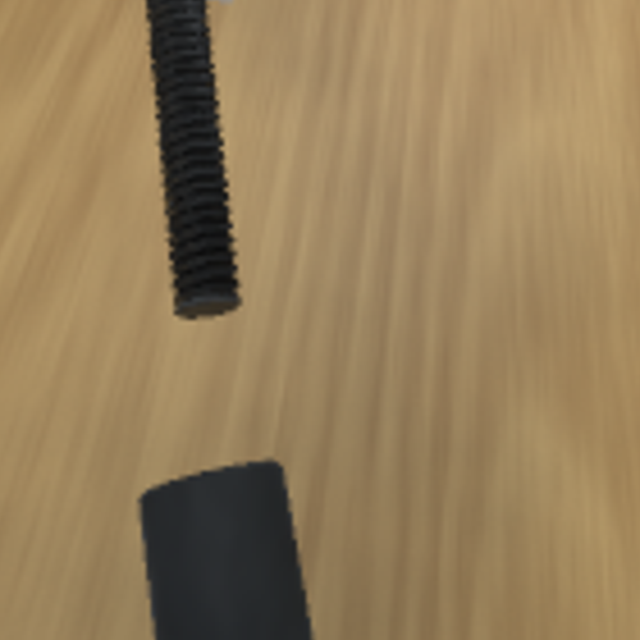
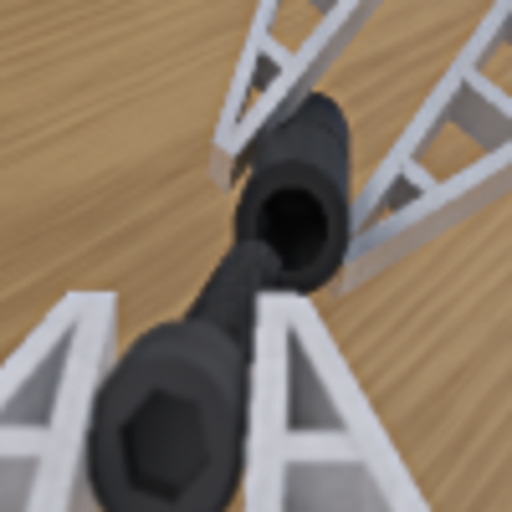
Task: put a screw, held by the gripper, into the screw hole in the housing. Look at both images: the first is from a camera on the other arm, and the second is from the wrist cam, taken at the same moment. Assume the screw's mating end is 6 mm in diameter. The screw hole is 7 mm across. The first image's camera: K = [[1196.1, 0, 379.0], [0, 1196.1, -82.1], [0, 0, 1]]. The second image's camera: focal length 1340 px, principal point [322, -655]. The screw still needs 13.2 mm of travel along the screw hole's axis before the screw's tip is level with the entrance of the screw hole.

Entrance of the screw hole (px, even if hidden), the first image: [210, 478]
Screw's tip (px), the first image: [208, 310]
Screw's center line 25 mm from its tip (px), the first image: [180, 44]
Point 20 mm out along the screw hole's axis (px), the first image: [173, 227]
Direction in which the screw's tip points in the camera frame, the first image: [0.18, 0.86, -0.49]
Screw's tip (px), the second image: [250, 280]
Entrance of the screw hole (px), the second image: [291, 228]
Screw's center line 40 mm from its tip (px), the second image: [176, 421]
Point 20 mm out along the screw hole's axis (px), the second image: [281, 279]
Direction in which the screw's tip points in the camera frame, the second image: [0.06, 0.42, 0.90]
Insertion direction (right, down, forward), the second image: [0.02, 0.40, 0.92]
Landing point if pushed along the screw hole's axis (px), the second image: [259, 246]
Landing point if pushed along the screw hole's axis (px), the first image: [234, 476]
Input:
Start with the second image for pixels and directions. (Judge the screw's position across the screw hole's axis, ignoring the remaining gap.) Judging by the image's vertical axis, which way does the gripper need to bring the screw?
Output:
Up
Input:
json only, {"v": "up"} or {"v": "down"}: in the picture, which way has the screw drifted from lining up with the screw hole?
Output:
{"v": "down"}
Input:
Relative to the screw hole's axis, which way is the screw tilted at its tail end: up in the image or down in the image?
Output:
Up
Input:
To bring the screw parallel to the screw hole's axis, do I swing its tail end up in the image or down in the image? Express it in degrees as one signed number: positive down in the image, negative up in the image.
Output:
+2
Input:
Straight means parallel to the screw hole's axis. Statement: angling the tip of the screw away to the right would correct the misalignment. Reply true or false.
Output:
false
